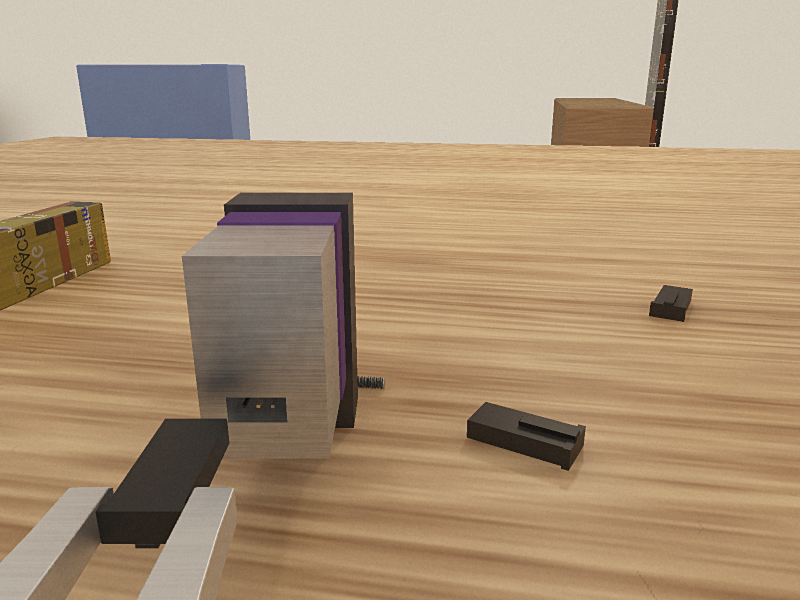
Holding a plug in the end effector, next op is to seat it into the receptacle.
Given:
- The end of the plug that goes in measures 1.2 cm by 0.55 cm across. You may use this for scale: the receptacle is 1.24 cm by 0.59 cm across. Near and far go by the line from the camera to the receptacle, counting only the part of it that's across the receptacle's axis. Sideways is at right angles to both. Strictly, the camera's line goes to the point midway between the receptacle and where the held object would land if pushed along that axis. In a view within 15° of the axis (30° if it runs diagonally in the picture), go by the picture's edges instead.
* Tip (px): (198, 430)
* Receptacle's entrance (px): (256, 410)
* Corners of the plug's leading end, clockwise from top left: (165, 417), (227, 417), (229, 442), (169, 442)
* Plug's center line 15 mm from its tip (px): (172, 475)
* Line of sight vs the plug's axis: 35 degrees
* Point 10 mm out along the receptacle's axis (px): (245, 435)
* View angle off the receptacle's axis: 31 degrees
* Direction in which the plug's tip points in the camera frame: [0.00, -0.33, 0.94]
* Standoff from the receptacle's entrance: 8 mm
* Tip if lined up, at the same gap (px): (247, 430)
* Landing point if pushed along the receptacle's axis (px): (209, 409)
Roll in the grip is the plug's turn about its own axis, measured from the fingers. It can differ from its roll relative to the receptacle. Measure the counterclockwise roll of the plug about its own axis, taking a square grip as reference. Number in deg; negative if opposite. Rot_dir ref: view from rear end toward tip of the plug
0
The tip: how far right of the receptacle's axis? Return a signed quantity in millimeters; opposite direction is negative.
-9
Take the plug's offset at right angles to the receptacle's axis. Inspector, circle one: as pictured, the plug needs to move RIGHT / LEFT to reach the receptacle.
Right
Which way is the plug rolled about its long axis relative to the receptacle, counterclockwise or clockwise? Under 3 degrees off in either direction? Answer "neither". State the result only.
neither
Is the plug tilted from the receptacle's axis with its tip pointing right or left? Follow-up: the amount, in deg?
0 degrees
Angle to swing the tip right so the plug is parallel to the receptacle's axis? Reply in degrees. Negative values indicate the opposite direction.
0
